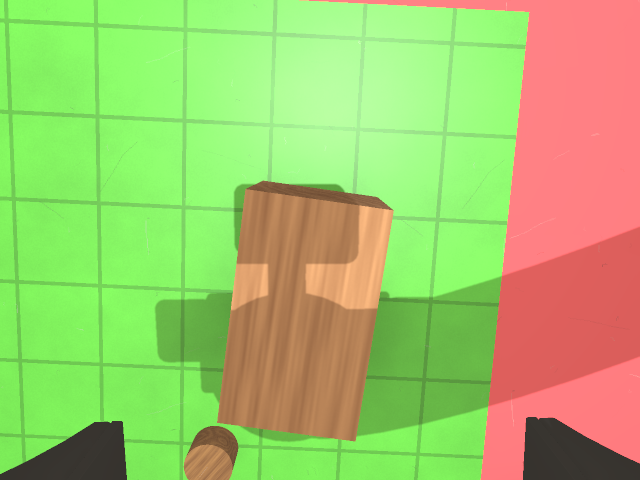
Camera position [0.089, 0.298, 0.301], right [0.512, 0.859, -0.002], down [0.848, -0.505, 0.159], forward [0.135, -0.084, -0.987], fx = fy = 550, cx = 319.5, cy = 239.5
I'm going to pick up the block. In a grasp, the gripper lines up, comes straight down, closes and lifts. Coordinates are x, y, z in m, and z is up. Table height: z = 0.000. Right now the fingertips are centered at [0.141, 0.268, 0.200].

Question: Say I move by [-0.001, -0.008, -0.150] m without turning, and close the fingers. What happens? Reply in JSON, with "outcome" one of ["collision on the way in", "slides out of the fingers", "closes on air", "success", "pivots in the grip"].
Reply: {"outcome": "success"}

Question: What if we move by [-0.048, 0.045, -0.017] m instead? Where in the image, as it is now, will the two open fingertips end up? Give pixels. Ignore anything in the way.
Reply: [203, 133] and [577, 129]

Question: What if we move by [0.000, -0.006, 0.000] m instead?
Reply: [101, 472] and [496, 469]

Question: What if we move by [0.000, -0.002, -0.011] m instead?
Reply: [136, 434] and [497, 431]

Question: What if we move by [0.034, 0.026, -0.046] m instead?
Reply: [323, 421] and [599, 418]

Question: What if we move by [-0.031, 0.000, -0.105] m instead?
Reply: [177, 242] and [385, 240]

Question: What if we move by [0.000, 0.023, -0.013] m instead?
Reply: [233, 373] and [593, 370]

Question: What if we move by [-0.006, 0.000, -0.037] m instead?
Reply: [162, 363] and [462, 360]
